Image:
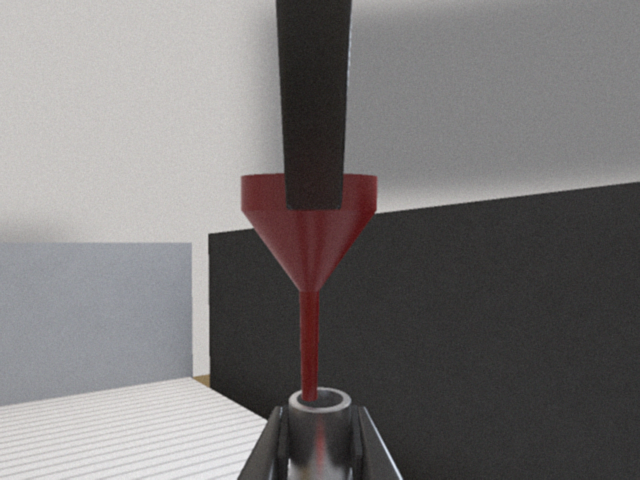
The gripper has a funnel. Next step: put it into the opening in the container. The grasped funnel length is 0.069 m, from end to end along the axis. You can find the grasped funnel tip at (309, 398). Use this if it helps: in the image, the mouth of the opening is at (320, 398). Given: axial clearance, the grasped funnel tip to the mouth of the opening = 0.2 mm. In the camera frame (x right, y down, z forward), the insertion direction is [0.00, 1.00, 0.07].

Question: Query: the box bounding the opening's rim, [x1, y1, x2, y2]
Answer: [296, 389, 343, 408]

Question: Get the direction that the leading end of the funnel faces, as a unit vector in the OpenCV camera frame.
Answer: [0.00, 1.00, 0.07]

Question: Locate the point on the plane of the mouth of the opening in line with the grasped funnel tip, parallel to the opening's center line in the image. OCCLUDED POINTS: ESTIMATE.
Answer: (309, 398)

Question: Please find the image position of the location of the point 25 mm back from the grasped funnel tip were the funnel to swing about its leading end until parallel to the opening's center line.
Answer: (309, 319)
